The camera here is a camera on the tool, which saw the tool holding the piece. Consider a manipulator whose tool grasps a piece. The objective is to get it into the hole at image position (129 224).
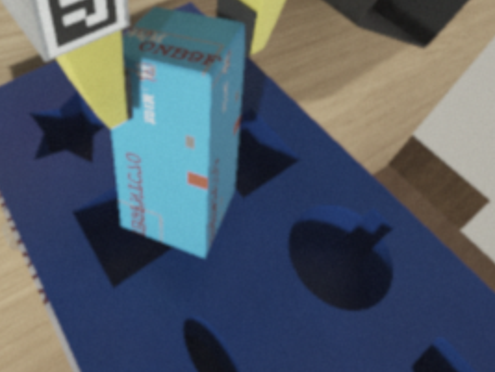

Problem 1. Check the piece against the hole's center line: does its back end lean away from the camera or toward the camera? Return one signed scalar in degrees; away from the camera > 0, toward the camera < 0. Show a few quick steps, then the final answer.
If it were straight, the piece would be seen about 24° from end-on
It's seen about 40° from end-on
Its back end leans 40 - 24 = 16° away from the camera, so its tip points toward the camera
=> 16

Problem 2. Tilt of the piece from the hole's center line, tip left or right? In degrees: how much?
2° right

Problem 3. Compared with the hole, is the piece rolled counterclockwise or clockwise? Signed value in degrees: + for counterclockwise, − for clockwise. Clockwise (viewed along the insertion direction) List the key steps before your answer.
Across its tip, its midline runs from (143, 195) to (218, 222)
Matched to the hole, that would run from (158, 183) to (205, 237)
So it's rolled about 32° counterclockwise
=> 32

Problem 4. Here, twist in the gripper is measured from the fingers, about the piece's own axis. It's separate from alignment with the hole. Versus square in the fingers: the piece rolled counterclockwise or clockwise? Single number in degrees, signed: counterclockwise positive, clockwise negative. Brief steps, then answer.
Across its tip, its midline runs from (143, 195) to (218, 222)
Square in the fingers, that would run from (157, 183) to (205, 237)
So it's rolled about 31° counterclockwise
=> 31

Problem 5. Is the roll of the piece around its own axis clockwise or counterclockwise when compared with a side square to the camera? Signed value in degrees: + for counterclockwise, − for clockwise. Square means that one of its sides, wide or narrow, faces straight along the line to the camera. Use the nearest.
-24

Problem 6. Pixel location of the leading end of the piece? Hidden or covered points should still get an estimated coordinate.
(180, 208)

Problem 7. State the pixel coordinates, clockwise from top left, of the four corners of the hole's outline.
(71, 211), (143, 169), (189, 236), (113, 288)

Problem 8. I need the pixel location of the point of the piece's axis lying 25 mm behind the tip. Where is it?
(179, 150)

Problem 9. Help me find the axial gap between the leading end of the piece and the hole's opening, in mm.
14.7

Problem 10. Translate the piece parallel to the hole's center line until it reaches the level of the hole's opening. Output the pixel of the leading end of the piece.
(178, 227)

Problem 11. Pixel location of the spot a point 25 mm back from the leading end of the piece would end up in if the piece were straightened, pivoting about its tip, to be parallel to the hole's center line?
(183, 170)
